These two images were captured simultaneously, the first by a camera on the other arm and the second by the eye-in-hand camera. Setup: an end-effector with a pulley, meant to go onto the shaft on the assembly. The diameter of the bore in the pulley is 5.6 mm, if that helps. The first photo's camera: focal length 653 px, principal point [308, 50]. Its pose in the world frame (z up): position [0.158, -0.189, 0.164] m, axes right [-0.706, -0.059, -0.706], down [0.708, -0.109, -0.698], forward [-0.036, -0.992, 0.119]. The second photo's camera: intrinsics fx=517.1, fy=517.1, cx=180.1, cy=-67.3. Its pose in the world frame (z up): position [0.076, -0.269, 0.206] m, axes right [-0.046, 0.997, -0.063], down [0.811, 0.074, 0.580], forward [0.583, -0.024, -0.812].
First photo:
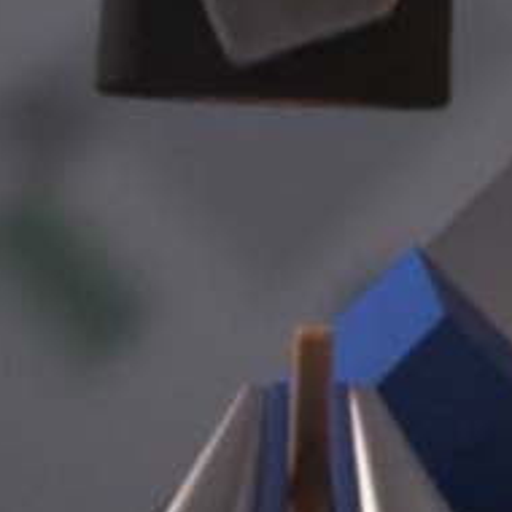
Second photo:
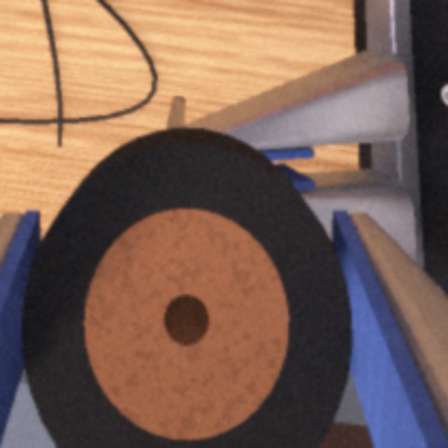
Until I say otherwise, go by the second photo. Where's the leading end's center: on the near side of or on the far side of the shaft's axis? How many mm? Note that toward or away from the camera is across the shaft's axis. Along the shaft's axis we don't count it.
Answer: Far side, 5.6 mm
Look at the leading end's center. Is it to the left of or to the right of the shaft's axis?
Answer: Right
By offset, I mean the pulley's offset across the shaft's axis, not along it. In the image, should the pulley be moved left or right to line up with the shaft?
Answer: Left
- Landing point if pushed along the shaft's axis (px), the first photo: [264, 335]
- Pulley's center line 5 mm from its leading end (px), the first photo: [276, 60]
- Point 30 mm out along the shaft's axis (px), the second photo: [164, 236]
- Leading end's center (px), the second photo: [186, 269]
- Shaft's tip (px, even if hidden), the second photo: [170, 181]
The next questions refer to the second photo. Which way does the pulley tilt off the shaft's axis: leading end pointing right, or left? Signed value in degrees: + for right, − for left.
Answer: 0
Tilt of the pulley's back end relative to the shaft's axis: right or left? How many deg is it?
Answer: 0°
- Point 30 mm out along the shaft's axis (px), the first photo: [323, 76]
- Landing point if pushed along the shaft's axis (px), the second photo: [186, 212]
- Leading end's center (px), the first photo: [274, 102]
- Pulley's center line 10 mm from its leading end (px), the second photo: [186, 302]
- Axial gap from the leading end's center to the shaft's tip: 26.5 mm
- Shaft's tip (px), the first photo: [314, 328]
